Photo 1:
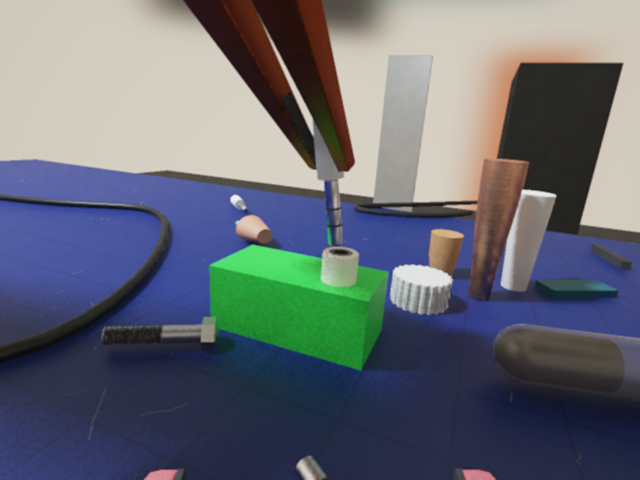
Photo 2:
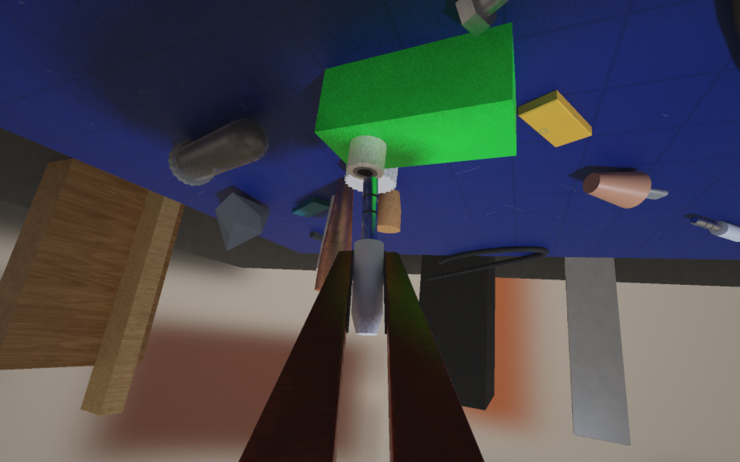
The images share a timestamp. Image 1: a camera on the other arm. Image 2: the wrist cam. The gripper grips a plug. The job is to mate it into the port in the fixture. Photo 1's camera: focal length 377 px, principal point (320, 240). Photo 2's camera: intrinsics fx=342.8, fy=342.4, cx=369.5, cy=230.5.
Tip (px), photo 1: (335, 244)
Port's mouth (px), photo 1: (340, 252)
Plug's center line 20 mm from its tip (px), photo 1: (332, 201)
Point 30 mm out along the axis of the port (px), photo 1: (346, 185)
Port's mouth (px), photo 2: (365, 172)
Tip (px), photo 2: (370, 178)
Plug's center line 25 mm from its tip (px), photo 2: (369, 232)
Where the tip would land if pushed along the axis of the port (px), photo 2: (371, 172)
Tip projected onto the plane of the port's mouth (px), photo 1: (335, 250)
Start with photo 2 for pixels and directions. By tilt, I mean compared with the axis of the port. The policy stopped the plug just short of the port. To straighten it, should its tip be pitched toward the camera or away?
Its tip should be pitched toward the camera.
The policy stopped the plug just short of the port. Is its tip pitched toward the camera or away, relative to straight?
Its tip is pitched away from the camera.
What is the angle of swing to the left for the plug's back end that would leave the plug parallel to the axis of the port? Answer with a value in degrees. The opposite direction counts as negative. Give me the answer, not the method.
4
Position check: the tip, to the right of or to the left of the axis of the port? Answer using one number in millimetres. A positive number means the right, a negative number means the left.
2.7
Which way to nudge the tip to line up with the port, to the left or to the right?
Left
